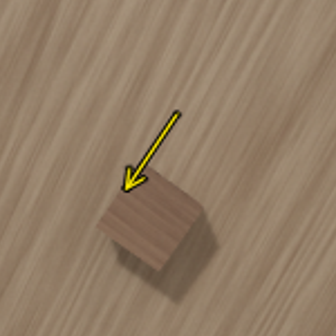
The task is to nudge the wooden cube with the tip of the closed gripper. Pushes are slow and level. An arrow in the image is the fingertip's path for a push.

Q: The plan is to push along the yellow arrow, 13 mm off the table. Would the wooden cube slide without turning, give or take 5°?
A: No

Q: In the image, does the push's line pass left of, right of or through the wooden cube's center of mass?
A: Left of it

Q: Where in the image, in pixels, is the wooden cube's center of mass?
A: (151, 215)

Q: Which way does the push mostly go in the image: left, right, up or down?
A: down
